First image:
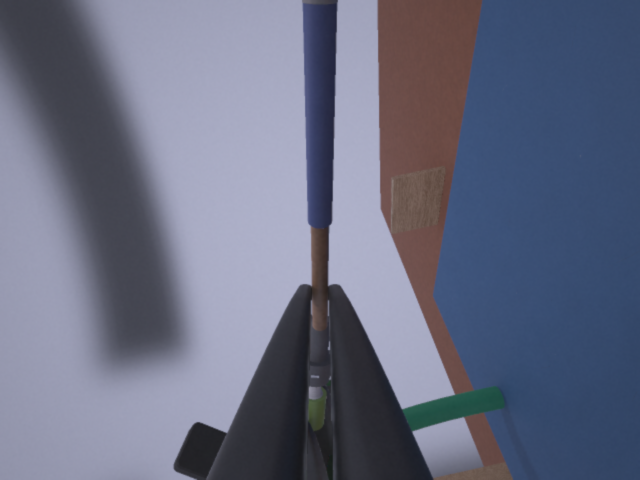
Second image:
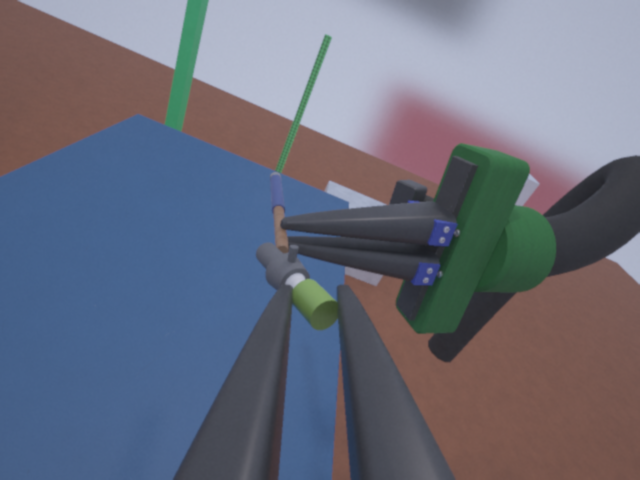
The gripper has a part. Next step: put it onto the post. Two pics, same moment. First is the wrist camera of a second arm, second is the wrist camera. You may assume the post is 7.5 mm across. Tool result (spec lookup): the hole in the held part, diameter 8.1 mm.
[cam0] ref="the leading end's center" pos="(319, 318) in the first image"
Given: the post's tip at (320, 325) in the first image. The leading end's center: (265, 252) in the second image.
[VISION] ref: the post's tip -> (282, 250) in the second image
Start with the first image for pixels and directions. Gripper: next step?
Swing the part's back end 5° right and 22° farther from the camera, pivoting on its leading end. Move the part 9.4 mm closer to the camera. Then push it straight on.
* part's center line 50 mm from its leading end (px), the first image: (312, 399)
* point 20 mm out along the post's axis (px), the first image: (320, 350)
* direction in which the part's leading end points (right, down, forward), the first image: [0.08, -0.96, -0.26]
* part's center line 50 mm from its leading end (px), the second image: (309, 298)
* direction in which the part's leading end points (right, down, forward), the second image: [-0.50, -0.39, 0.77]
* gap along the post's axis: 5.4 mm
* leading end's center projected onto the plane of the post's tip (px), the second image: (265, 247)
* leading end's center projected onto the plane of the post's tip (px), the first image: (319, 311)
